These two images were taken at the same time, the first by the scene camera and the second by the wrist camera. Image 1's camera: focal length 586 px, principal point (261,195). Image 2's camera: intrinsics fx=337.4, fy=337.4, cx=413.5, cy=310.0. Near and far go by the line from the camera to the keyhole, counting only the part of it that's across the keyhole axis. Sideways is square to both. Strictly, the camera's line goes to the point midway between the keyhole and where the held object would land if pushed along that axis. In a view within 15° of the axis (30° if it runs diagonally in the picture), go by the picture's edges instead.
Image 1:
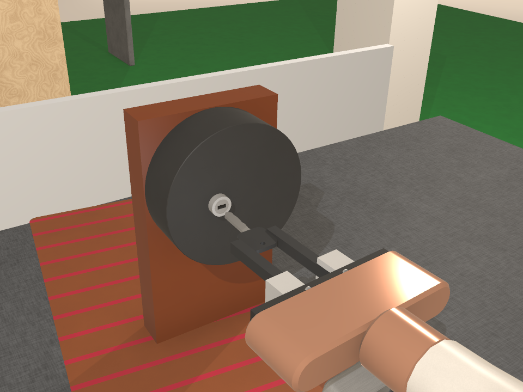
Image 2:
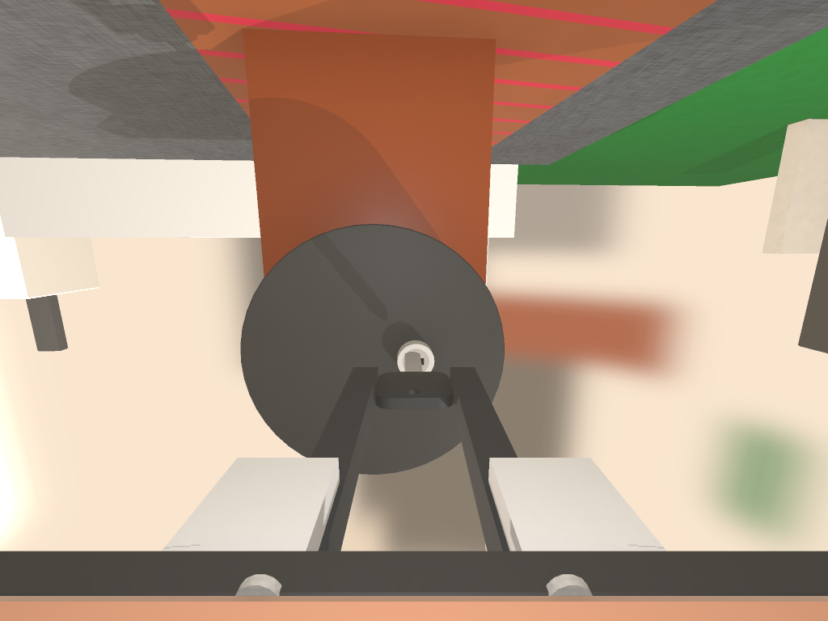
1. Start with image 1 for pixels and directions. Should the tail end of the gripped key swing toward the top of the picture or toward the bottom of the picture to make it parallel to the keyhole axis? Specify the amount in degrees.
0°
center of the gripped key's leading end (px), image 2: (412,354)
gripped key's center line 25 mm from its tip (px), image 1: (243,228)
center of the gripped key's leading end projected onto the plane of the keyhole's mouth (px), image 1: (224,211)
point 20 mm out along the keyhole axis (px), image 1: (233,217)
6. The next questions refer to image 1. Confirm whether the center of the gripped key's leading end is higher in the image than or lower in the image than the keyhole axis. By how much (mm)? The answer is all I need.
1.7 mm lower
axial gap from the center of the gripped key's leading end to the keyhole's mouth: 4.1 mm
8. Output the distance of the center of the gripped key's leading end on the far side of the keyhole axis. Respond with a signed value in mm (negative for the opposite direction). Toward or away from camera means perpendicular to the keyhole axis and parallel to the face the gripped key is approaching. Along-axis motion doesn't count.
5.4
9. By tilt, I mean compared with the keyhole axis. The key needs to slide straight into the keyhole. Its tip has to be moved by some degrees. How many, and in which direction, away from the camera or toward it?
5 degrees, away from the camera.
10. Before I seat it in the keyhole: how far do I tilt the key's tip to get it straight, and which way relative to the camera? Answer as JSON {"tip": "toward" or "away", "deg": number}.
{"tip": "away", "deg": 5}
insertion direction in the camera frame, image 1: [-0.54, -0.41, 0.73]
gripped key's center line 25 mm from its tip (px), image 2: (413,371)
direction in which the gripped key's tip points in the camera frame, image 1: [-0.58, -0.45, 0.68]
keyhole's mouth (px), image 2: (416,361)
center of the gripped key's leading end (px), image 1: (226,213)
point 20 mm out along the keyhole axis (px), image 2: (419,377)
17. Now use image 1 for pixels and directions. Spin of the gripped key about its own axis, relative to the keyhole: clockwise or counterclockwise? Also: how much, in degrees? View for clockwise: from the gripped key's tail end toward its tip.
0°
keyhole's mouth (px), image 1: (221,206)
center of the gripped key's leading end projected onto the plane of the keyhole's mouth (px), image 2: (411,351)
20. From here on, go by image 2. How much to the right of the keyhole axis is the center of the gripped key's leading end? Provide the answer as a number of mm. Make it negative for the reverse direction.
-1.1
